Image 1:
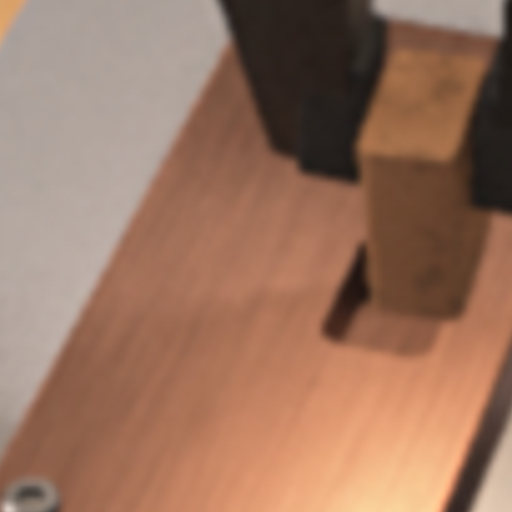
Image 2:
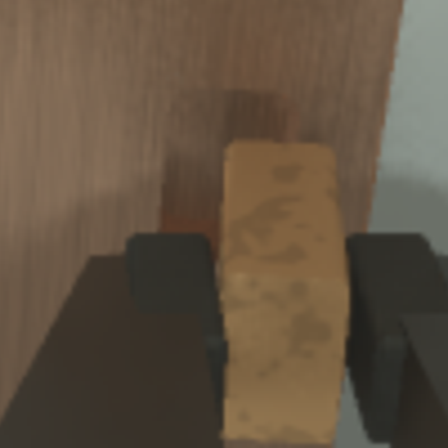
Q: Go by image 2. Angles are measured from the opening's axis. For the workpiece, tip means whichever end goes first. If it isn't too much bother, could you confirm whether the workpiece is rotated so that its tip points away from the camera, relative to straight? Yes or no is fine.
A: No

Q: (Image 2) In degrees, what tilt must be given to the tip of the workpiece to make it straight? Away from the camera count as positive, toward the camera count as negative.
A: +3°

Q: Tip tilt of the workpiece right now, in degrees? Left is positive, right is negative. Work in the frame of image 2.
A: -4°

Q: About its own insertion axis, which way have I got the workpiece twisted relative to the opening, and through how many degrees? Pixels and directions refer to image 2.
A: Counterclockwise, through 3 degrees.

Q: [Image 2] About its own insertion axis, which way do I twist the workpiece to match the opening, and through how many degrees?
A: Clockwise, through 3 degrees.

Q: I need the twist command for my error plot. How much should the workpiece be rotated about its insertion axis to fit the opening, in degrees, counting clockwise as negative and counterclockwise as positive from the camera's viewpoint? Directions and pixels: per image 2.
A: -3°

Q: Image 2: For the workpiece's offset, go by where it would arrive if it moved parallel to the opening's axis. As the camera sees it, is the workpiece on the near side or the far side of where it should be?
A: the far side

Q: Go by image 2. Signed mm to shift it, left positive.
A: 4 mm

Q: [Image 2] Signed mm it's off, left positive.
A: -4 mm

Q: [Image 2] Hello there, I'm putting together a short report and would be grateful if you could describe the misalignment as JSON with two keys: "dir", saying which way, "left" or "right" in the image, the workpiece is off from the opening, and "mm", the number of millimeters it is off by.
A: {"dir": "right", "mm": 4}
